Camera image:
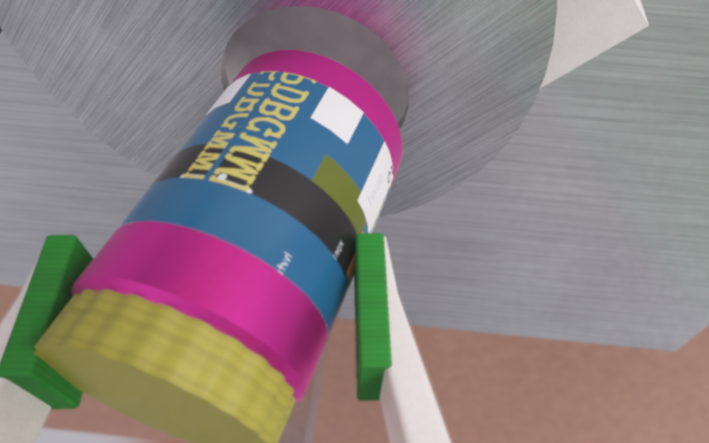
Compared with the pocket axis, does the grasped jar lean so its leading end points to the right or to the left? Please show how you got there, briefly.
Leading end at (318, 127)
50 mm back along its center line: (247, 251)
If it were straight, that would be at (288, 261)
The difference has a component of 42.1 px to the left
At about 3.95 px/mm, that's 42.1 / 3.95 = 10.7 mm
Its tail end leans asin(10.7 / 50) = 12° that way, so its leading end points to the right
Answer: right
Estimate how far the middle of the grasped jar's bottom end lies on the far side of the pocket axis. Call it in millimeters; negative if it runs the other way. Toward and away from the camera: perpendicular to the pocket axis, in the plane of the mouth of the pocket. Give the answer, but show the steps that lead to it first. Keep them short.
Leading end at (318, 127), pocket at (315, 95)
Gap along the axis ≈ 8.3 mm
Pushed straight in, it lands at (322, 109)
Its miss has a component of 11.9 px further from the camera
Scale that way ≈ 2.43 px/mm
Offset = 11.9 / 2.43 = 4.9 mm
Answer: 4.9
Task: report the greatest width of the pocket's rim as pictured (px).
193
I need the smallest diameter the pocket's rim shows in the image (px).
148
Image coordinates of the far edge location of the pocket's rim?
(301, 157)
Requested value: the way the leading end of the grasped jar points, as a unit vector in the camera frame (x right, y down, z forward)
[0.31, -0.77, 0.56]
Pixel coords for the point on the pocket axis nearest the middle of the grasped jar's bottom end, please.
(310, 113)
